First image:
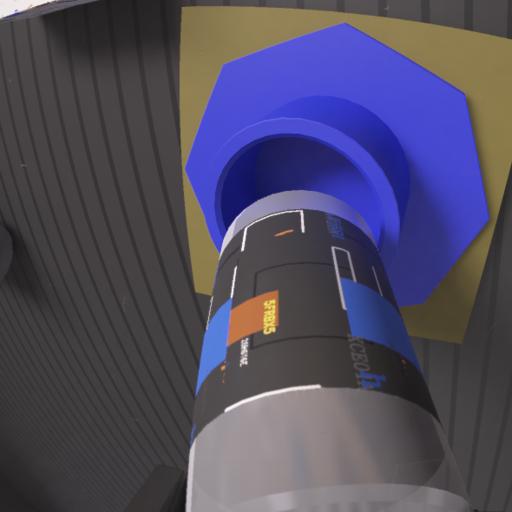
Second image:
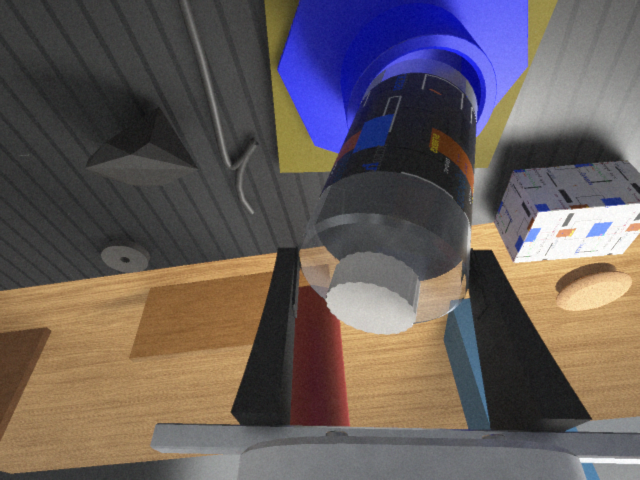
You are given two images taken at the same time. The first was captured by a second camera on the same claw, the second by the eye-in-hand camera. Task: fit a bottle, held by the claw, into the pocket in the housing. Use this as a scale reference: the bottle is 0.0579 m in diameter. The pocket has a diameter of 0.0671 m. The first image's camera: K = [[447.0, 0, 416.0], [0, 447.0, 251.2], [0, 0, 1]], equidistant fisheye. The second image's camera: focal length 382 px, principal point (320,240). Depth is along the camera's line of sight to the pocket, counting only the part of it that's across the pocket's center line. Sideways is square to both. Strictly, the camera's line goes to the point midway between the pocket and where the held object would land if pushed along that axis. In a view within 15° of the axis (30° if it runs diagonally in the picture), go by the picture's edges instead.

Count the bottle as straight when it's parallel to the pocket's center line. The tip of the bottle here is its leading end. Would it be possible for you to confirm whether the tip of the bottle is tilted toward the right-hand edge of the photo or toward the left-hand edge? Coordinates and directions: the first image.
It is tilted toward the left-hand edge.

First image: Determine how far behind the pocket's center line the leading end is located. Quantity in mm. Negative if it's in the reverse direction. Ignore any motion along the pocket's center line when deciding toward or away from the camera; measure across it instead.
4

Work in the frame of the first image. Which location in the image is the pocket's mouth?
(295,221)

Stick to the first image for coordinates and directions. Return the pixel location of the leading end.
(298,260)

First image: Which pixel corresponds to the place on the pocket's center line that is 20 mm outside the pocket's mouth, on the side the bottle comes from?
(277,246)

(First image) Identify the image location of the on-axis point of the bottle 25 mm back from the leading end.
(301,302)

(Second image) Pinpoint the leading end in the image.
(417,114)

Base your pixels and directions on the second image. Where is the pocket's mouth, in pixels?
(420,112)

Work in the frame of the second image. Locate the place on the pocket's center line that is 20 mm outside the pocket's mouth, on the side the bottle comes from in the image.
(428,132)

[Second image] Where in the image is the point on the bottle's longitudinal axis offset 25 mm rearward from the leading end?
(410,141)

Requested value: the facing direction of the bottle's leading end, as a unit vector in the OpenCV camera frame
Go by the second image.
[0.29, -0.72, 0.63]

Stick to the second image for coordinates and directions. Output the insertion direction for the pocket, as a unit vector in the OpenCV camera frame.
[-0.04, -0.75, 0.66]

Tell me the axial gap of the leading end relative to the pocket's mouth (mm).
15

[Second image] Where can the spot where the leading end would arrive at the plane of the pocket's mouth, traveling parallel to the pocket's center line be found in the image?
(411,99)

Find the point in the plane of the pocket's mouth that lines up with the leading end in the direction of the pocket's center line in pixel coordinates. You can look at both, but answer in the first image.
(309,241)

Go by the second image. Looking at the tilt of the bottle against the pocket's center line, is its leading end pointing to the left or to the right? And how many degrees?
17 degrees right
